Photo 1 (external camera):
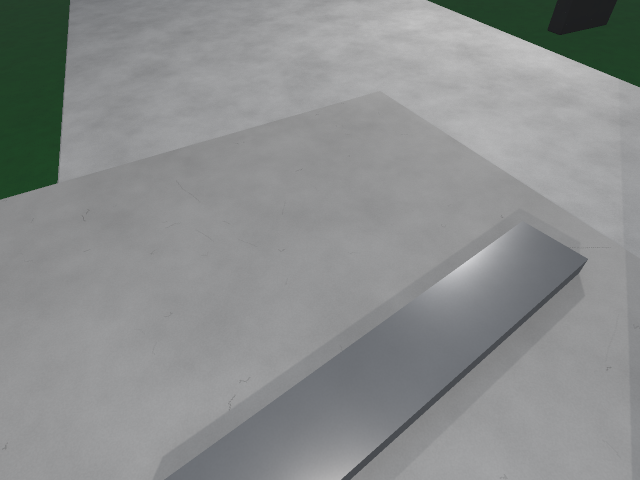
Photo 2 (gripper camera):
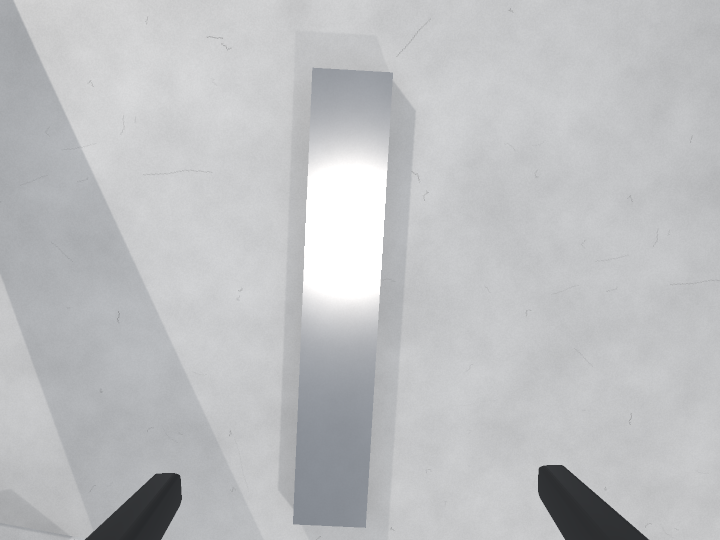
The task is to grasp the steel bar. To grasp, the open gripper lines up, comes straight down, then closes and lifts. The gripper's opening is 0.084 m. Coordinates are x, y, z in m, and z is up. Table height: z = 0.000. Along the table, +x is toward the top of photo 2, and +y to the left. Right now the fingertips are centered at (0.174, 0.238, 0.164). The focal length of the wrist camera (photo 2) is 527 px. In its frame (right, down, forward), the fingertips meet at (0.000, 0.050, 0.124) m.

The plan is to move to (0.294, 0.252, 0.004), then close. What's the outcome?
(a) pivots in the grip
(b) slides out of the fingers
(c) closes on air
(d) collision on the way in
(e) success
a

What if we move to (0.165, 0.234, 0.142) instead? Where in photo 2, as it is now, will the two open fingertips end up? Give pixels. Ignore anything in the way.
(222, 478) and (524, 472)

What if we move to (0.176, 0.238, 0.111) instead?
(232, 399) and (484, 394)

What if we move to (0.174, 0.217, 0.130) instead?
(290, 428) and (571, 422)

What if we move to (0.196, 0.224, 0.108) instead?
(274, 336) and (524, 331)
